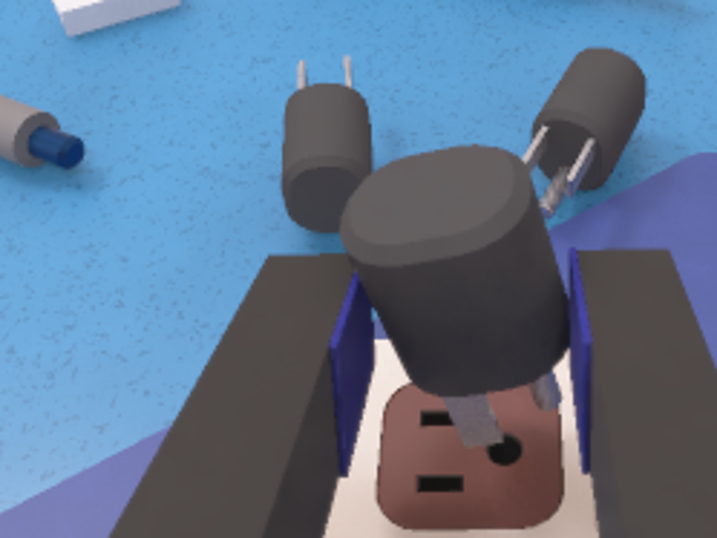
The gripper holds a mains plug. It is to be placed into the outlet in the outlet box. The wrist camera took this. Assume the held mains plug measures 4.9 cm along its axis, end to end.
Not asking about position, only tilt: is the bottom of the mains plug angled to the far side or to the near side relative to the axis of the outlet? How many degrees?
5° to the near side
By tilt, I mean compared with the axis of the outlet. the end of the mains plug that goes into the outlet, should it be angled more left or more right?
left
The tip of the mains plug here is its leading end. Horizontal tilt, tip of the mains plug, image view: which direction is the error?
Right
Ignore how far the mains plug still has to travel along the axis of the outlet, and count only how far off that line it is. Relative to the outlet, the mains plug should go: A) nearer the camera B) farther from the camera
A
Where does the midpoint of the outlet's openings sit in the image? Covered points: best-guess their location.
(470,449)
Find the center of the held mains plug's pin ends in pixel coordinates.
(514,406)
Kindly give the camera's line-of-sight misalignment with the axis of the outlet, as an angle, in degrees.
31
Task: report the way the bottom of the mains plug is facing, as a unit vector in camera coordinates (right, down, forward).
[0.24, 0.75, 0.62]
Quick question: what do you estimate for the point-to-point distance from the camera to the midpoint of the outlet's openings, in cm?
18.1 cm
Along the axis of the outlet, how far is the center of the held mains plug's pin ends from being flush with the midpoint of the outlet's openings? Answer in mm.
11.1 mm
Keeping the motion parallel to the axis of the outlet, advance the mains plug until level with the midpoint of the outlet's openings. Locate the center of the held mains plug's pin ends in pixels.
(515,441)
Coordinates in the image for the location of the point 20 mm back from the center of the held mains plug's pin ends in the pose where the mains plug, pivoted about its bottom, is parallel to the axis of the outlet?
(513,333)
